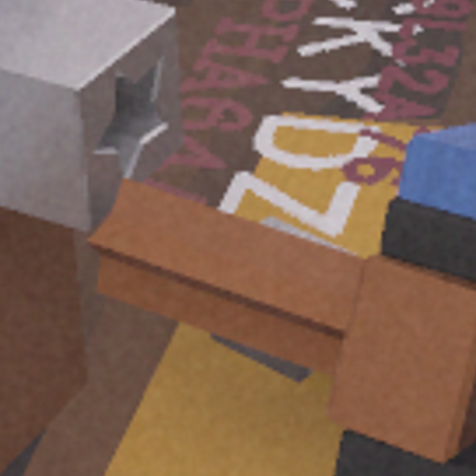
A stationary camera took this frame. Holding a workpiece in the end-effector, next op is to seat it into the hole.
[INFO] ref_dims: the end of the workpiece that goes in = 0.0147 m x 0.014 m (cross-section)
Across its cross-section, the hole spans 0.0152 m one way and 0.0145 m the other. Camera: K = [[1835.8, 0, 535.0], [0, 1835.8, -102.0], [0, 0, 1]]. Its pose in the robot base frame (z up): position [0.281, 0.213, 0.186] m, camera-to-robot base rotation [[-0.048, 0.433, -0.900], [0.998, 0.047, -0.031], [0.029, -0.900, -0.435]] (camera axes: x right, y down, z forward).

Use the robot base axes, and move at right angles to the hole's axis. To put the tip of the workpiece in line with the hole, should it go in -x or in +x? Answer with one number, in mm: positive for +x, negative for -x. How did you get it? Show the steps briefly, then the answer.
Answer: Move down in the image ≈ -13.9 mm, along [0.60, -0.22, -0.77]
Move away from the camera ≈ -2.6 mm, along [-0.72, 0.26, -0.64]
x: -13.9 × 0.6 + -2.6 × -0.72 = -6.5 mm
Answer: -6.5

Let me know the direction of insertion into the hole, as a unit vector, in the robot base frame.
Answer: [-0.34, -0.94, 0.00]

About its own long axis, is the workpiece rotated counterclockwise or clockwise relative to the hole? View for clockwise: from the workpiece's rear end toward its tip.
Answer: Clockwise

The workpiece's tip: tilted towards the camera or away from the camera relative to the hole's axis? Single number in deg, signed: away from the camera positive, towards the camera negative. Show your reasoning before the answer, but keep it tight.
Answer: If it were straight, the workpiece would be seen about 61° from end-on
It's seen about 63° from end-on
Its rear end leans 63 - 61 = 2° away from the camera, so its tip points towards the camera
Answer: -2

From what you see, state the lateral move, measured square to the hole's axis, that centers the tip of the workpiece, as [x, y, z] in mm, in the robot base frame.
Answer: [-6.5, 2.4, 12.3]

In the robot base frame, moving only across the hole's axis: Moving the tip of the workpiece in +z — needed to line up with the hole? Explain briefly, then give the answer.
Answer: Move down in the image ≈ -13.9 mm, along [0.60, -0.22, -0.77]
Move away from the camera ≈ -2.6 mm, along [-0.72, 0.26, -0.64]
z: -13.9 × -0.77 + -2.6 × -0.64 = 12.4 mm
Answer: Yes

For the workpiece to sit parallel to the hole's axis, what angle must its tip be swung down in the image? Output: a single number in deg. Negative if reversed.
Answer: 2

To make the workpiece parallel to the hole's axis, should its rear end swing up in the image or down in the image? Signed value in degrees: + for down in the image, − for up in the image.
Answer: -2

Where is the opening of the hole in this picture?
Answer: (134, 118)

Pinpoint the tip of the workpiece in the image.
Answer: (119, 232)

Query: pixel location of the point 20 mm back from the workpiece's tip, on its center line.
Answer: (260, 280)

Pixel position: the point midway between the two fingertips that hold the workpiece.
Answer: (397, 325)

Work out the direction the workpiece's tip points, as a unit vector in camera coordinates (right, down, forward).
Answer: [-0.92, -0.24, 0.30]

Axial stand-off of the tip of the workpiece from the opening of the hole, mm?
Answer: 1.6 mm

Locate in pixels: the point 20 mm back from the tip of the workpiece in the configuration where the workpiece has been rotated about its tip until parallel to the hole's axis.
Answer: (259, 274)
